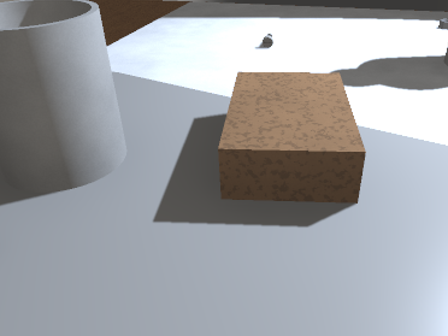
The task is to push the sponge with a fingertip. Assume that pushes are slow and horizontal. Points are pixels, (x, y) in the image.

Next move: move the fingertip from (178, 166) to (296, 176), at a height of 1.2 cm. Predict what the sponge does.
It slides, and turns counterclockwise by about 30° (seen from above).
